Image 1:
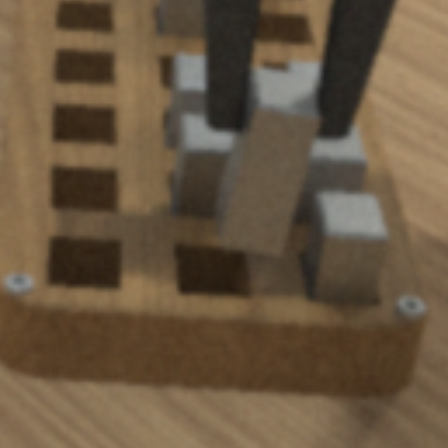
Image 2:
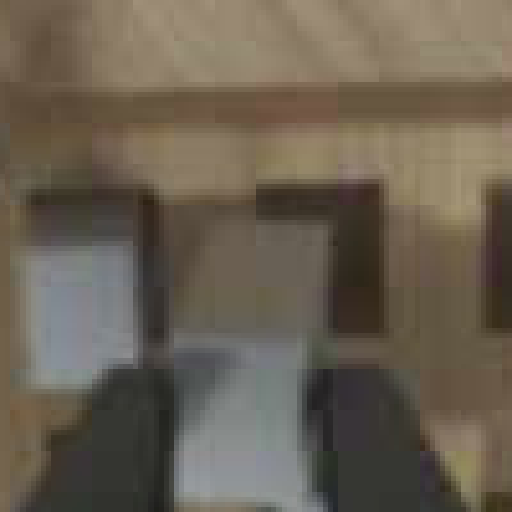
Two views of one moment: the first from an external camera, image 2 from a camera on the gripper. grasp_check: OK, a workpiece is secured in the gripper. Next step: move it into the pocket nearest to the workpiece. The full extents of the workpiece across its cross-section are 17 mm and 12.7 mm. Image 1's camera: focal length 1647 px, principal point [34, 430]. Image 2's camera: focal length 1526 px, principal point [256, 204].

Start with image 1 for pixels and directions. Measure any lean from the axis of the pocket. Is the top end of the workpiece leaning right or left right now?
Right
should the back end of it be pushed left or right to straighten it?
left
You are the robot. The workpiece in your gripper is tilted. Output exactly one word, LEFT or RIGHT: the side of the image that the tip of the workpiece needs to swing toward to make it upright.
RIGHT
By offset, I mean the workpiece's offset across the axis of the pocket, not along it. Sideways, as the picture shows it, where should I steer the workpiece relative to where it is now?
Further left
